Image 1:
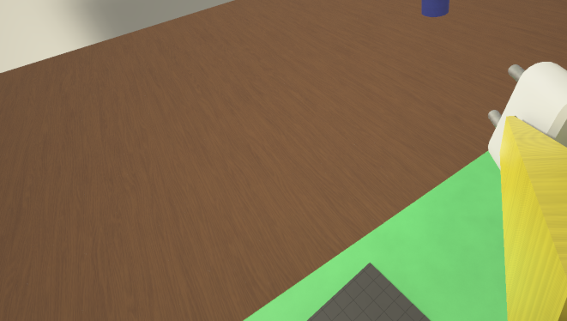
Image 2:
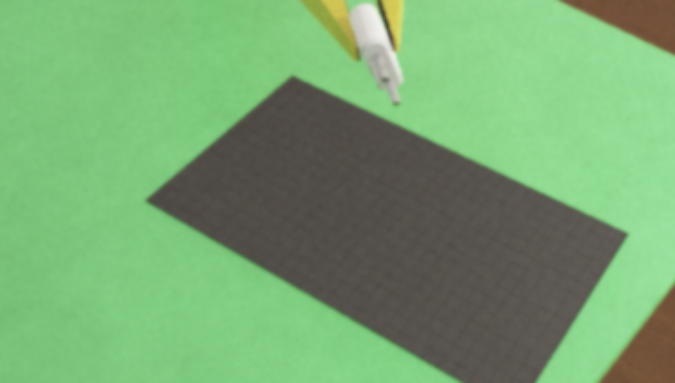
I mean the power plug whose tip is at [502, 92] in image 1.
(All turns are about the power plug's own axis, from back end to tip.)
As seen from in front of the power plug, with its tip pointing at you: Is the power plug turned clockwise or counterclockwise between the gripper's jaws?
Counterclockwise

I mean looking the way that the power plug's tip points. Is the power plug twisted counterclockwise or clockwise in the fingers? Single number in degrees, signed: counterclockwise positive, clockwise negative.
-13

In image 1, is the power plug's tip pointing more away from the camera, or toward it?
Away

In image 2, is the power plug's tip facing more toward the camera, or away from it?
Toward

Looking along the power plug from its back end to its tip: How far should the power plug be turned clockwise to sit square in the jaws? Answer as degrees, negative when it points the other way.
-13

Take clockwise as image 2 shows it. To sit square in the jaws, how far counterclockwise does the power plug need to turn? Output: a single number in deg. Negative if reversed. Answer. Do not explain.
-13
